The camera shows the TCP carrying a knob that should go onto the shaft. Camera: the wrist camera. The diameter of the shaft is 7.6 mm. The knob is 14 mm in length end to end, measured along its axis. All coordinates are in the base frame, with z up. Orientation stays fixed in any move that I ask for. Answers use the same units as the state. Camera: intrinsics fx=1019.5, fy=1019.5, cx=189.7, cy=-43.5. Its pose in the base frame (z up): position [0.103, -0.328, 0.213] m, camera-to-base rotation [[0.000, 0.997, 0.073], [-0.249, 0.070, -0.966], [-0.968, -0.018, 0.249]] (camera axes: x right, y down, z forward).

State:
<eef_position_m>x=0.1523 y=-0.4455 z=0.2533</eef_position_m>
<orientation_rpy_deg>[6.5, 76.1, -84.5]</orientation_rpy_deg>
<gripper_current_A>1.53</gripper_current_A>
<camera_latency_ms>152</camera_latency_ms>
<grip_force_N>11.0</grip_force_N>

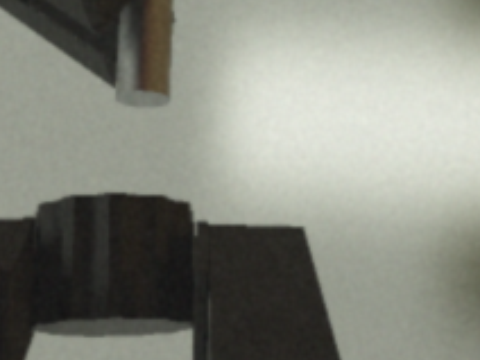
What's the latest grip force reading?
11.0 N
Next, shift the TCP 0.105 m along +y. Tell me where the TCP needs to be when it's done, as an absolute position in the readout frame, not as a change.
x=0.1523 y=-0.3405 z=0.2533
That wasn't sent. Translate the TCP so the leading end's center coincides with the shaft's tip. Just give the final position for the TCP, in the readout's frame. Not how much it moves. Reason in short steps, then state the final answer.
Now at x=0.1523 y=-0.4455 z=0.2533
Move by x=-0.0118 y=-0.0115 z=-0.0002
x: 0.1523 - 0.0118 = 0.1405
y: -0.4455 - 0.0115 = -0.4570
z: 0.2533 - 0.0002 = 0.2531
Answer: x=0.1405 y=-0.4570 z=0.2531
